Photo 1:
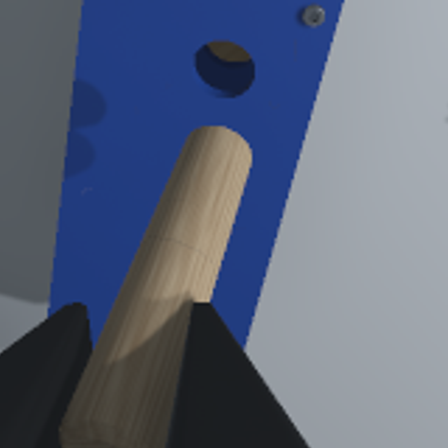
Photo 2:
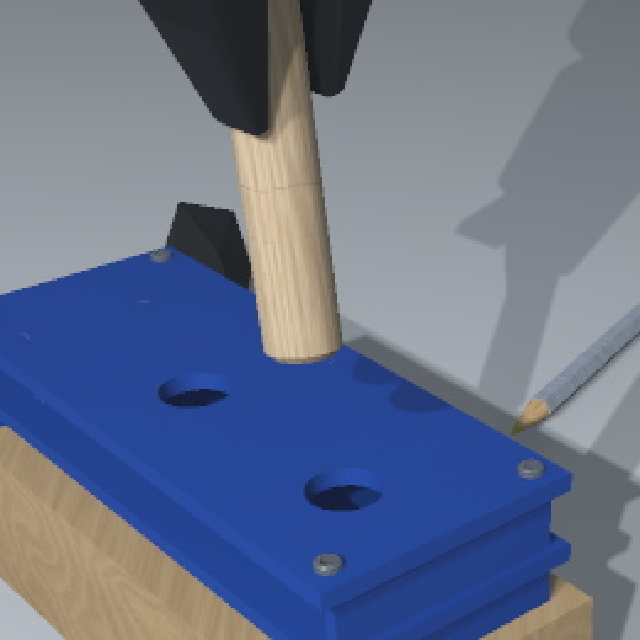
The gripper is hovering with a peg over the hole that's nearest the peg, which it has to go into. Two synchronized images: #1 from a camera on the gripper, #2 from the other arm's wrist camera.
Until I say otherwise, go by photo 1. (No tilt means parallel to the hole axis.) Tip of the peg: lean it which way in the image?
Left
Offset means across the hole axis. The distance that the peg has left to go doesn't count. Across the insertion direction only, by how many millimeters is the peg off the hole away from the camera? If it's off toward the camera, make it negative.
+2.2 mm
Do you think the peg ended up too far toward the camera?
No
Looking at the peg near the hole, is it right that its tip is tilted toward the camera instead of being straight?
Yes
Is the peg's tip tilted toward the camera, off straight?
Yes.
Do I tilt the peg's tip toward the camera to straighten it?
No.
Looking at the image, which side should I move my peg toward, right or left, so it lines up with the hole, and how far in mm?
Left, 4.1 mm
